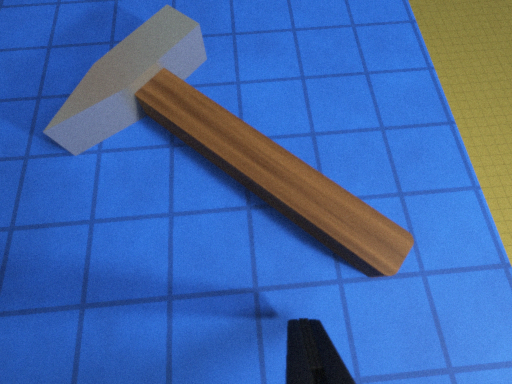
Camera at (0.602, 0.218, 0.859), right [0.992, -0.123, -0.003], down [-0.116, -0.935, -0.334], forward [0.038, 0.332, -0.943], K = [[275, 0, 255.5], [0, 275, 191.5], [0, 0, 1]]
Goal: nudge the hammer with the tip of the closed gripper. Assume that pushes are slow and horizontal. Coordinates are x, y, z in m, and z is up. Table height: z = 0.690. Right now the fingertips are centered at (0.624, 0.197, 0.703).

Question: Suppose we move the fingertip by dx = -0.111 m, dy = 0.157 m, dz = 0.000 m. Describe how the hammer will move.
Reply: It slides, and turns clockwise by about 25° (seen from above).

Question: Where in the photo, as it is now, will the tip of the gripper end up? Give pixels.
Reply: (103, 97)
